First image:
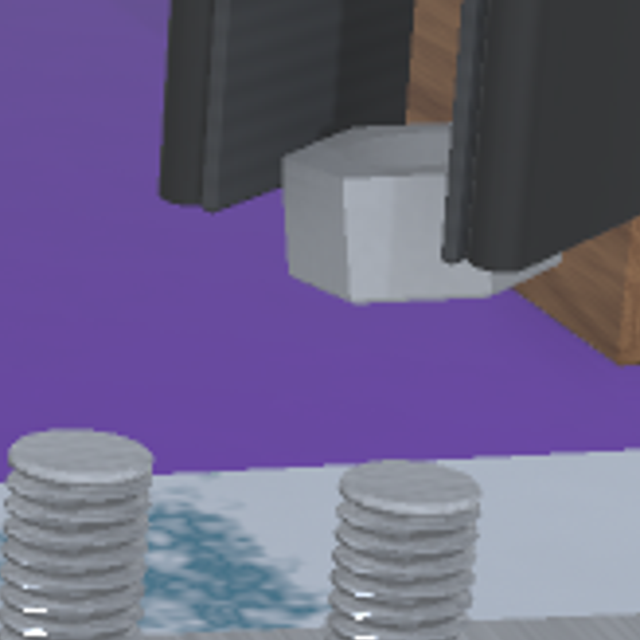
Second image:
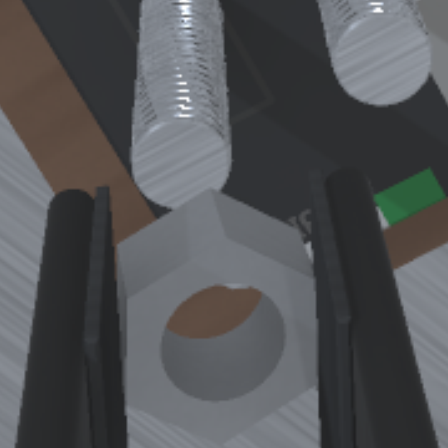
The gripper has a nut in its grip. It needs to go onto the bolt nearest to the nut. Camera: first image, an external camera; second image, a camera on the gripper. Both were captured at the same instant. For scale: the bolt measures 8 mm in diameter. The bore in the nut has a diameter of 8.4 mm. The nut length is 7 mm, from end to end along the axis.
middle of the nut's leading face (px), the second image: (206, 283)
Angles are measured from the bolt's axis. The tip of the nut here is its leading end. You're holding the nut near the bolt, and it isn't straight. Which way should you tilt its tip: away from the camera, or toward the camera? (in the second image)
toward
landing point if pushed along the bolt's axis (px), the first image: (408, 462)
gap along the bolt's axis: 10.9 mm
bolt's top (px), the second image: (180, 165)
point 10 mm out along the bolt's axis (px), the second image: (180, 242)
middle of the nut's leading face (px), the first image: (425, 272)
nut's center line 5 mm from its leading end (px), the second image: (218, 326)
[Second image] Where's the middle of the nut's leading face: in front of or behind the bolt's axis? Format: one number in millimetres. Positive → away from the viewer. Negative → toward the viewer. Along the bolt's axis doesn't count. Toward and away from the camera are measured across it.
2.7
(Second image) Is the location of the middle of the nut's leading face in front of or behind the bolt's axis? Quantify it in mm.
behind, 2.7 mm
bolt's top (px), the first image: (411, 482)
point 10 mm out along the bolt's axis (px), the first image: (428, 304)
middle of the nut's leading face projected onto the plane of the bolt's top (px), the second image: (204, 196)
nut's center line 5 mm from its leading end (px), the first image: (420, 181)
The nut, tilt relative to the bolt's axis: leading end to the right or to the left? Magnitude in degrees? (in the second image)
left, 8.4°
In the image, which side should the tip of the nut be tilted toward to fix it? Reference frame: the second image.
Right
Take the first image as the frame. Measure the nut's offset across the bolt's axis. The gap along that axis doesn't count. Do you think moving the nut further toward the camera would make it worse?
No
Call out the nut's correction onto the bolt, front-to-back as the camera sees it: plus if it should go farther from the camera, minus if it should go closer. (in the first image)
-3.2 mm
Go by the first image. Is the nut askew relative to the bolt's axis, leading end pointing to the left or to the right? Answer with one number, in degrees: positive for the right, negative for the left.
8.7
